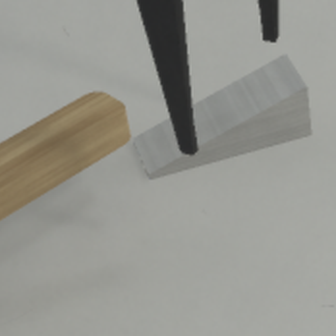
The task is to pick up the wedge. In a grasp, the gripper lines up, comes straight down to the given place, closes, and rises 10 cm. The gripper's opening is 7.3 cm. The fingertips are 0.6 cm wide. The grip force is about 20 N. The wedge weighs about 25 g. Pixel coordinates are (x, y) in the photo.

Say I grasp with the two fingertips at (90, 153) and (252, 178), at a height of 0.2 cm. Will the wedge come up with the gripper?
No
